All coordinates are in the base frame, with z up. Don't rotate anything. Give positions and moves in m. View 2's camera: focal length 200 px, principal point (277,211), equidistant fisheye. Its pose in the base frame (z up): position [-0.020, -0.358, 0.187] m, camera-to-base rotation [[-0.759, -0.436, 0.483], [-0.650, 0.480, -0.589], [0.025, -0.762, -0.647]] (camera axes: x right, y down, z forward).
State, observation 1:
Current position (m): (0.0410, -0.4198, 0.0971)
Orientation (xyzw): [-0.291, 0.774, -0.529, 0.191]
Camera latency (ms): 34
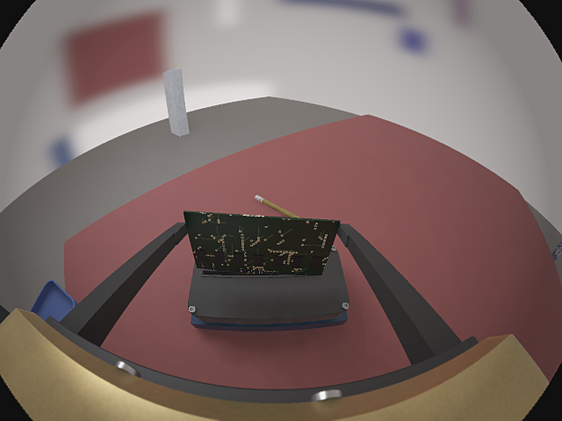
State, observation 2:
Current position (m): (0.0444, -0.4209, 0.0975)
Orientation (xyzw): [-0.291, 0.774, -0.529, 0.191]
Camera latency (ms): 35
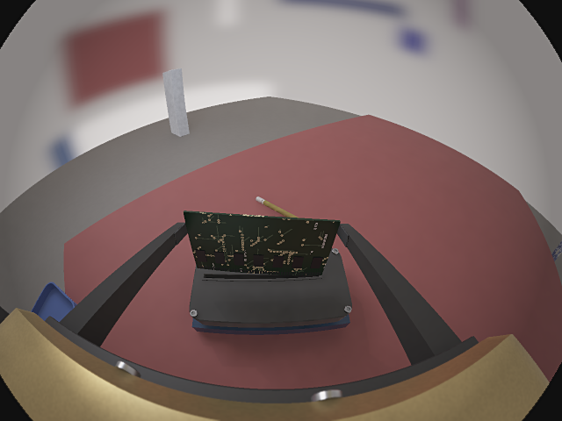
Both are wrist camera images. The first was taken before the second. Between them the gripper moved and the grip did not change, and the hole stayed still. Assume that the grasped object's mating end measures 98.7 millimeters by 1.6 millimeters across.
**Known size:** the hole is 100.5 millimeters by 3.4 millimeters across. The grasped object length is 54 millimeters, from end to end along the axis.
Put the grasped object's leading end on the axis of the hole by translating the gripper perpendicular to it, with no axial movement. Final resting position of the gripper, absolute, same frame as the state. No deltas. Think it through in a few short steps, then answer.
Now at (0.0444, -0.4209, 0.0975)
Move by (0.0011, -0.0035, 0.0004)
x: 0.0444 + 0.0011 = 0.0455
y: -0.4209 - 0.0035 = -0.4244
z: 0.0975 + 0.0004 = 0.0979
So: (0.0455, -0.4244, 0.0979)
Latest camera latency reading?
35 ms
